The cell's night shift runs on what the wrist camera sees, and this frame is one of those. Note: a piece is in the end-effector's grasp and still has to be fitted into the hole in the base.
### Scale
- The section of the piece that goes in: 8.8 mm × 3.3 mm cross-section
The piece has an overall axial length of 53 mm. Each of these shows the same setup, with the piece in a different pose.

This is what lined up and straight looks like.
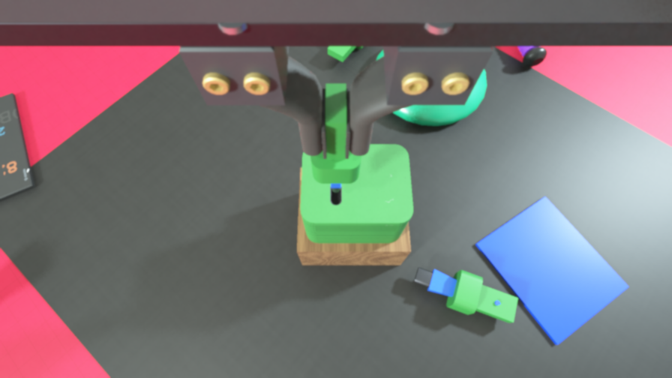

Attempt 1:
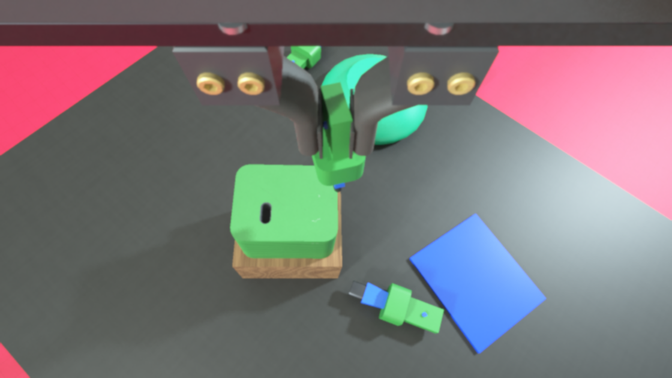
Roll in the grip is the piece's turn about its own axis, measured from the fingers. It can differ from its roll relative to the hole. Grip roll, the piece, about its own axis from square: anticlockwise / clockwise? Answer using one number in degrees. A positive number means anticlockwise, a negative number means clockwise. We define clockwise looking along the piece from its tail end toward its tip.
+14
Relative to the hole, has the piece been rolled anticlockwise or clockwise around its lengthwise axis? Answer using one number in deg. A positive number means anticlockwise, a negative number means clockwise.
+13
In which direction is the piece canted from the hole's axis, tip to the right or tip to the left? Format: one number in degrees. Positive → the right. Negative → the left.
+4
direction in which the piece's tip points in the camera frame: [0.00, 0.39, 0.92]

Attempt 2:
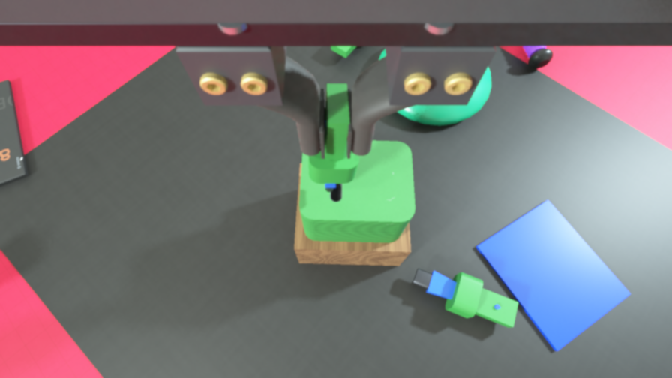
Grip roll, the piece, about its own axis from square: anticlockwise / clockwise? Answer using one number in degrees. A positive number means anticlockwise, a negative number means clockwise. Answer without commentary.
+3
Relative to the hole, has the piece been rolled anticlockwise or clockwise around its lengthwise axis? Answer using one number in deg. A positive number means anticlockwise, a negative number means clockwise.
+4
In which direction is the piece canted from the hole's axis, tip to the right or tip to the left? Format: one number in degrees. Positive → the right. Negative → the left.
-3
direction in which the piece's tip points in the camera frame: [-0.07, 0.39, 0.92]

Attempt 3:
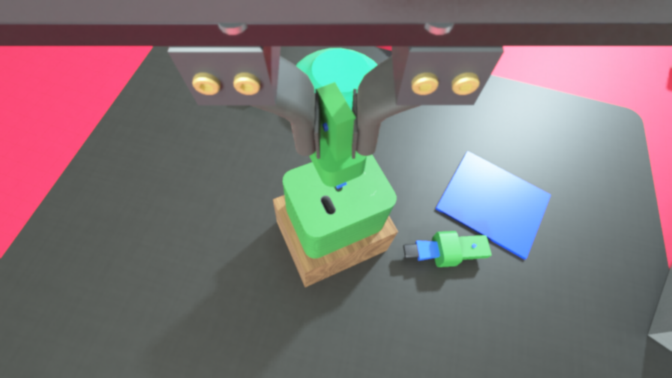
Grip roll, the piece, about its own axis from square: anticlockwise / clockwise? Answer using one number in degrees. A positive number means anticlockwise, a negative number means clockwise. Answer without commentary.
+25
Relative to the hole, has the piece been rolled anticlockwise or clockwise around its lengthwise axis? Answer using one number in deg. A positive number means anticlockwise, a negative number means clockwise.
0
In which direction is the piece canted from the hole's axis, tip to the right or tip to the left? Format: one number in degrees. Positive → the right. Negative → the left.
+4
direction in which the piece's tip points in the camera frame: [0.00, 0.39, 0.92]
